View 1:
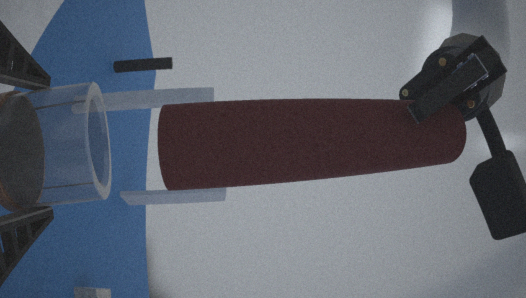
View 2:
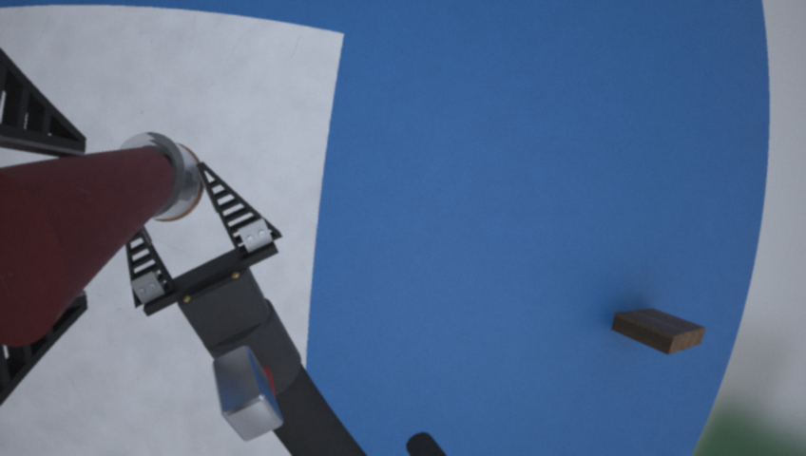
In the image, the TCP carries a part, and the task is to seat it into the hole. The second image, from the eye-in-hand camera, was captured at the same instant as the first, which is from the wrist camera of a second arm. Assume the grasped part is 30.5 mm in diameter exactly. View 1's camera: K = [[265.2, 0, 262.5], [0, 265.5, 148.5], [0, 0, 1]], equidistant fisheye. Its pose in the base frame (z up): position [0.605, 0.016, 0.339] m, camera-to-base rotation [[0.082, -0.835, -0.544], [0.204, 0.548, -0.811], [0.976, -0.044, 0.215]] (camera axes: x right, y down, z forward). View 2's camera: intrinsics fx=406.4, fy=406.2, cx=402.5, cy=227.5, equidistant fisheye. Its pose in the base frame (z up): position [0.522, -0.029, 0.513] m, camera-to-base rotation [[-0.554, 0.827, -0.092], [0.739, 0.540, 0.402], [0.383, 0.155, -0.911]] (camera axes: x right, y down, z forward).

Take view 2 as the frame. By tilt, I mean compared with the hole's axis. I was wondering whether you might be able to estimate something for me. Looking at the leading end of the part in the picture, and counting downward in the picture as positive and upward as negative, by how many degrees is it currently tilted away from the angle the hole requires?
-9°
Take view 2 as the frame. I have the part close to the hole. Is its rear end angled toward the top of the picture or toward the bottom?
Bottom
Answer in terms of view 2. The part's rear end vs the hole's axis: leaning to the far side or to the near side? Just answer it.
Near side
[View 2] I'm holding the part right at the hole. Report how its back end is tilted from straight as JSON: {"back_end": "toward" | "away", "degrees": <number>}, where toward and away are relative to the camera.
{"back_end": "toward", "degrees": 11}
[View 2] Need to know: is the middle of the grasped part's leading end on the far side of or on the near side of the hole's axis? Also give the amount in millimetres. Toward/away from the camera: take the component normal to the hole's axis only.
Near side, 10 mm
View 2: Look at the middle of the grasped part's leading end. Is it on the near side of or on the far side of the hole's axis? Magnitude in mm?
Near side, 10 mm
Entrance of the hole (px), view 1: [99, 140]
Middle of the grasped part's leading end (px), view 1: [167, 147]
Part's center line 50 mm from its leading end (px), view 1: [304, 139]
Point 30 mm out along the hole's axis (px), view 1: [174, 132]
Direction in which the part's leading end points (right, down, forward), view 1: [-0.99, 0.06, -0.16]
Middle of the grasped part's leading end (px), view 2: [142, 181]
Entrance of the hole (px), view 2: [145, 175]
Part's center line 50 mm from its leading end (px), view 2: [109, 197]
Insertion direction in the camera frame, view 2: [-0.26, -0.02, 0.97]
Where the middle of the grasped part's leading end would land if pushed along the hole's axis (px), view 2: [160, 186]
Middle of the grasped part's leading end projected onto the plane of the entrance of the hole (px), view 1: [96, 156]
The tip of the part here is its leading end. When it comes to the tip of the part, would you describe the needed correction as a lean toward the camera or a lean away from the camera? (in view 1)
Toward
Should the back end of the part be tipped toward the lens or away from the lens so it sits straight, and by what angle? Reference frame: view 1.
Away from the lens, 14°
